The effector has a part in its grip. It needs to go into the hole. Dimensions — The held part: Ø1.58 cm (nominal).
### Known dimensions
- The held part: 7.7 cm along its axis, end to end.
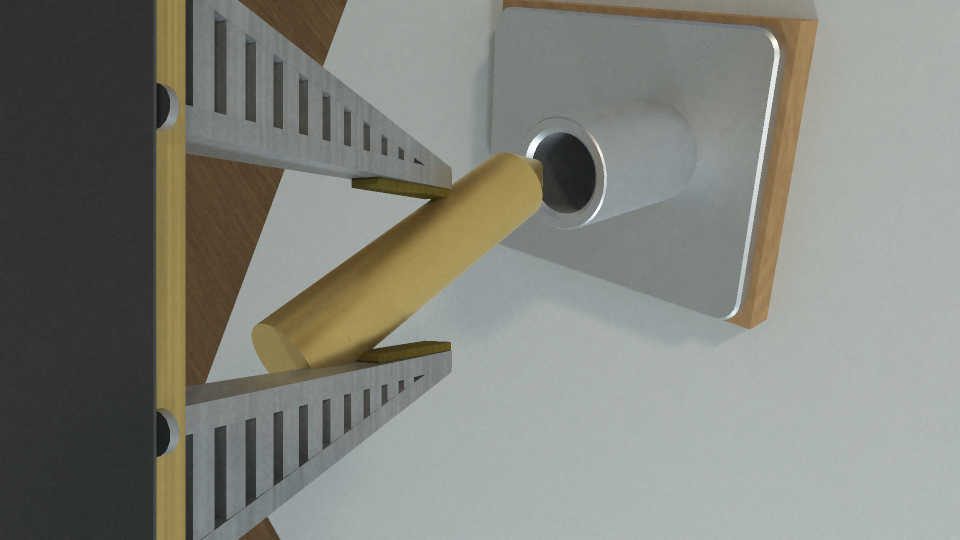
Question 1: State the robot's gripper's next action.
Tilt the part's rear end 17 degrees toward the top of the picture, pivoting on its tip. Move the part 3 mm toward the bottom of the picture and 4 mm further from the camera. Then slide it straight in.
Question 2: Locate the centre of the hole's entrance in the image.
(559, 174)
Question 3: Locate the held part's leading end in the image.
(536, 166)
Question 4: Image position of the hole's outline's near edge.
(591, 166)
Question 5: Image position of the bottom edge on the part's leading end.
(539, 173)
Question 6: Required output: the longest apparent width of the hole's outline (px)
83 px
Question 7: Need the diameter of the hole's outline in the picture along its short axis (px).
63 px
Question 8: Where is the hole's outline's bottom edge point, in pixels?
(568, 214)
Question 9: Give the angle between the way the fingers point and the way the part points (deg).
35 degrees
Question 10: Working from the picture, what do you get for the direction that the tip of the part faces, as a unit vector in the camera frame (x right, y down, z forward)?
[0.60, -0.51, 0.61]
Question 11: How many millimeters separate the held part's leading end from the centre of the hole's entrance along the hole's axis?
12 mm
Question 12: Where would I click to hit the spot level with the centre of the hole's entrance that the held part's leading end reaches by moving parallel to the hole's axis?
(570, 158)
